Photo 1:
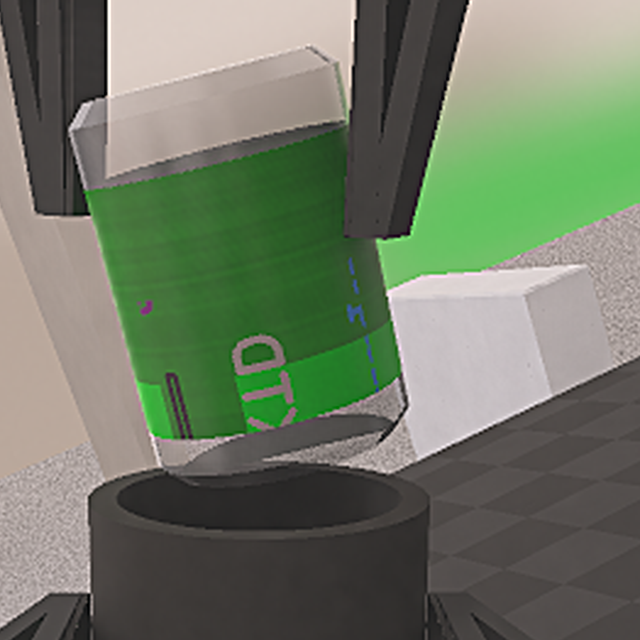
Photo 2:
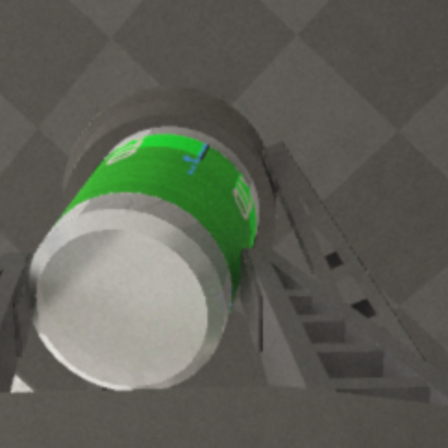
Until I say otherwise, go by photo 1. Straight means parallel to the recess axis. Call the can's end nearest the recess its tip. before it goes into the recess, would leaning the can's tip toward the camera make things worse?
no
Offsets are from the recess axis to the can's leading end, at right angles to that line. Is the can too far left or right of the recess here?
right
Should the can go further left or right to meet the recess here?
left
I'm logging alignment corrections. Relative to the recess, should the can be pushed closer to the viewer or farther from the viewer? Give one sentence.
It should be pushed closer to the viewer.
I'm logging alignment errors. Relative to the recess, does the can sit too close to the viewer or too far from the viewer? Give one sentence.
It sits too far from the viewer.
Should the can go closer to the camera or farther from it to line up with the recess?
Closer
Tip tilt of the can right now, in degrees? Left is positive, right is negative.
-13°
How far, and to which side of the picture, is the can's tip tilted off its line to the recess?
13° to the right
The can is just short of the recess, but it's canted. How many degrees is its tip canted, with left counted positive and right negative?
-13°
